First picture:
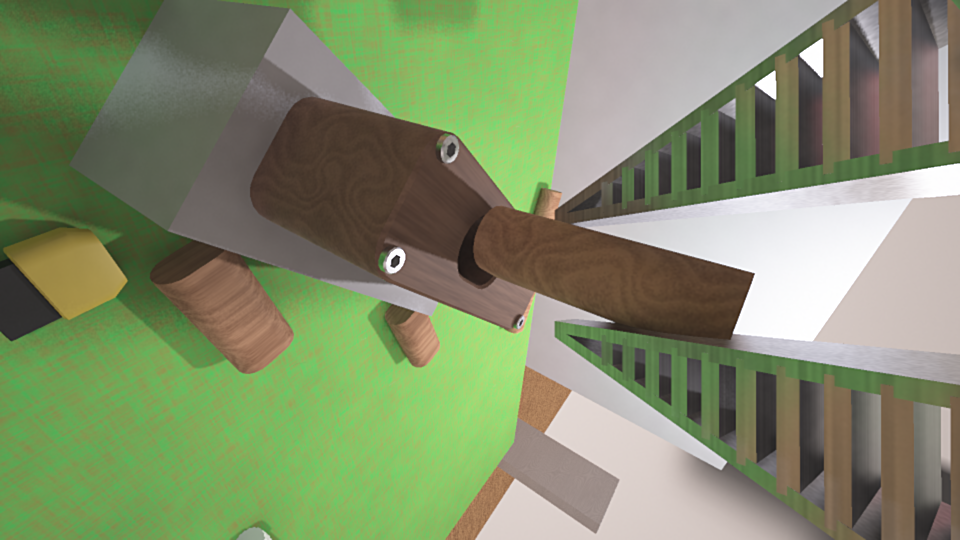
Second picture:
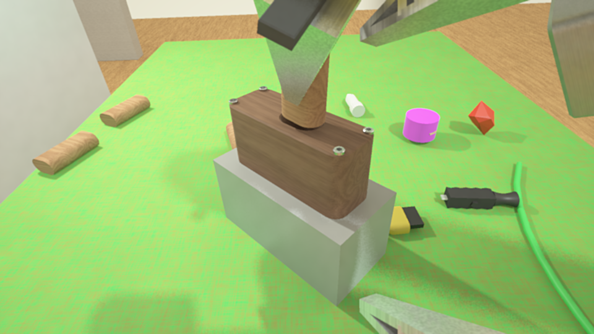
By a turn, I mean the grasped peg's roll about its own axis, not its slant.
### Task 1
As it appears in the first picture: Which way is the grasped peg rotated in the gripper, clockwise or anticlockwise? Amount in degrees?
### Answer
15° clockwise

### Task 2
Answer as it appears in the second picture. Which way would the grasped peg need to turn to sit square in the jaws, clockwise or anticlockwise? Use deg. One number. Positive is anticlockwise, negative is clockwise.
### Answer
15

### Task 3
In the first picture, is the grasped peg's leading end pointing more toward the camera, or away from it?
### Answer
Away

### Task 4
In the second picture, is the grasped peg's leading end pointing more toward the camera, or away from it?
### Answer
Away
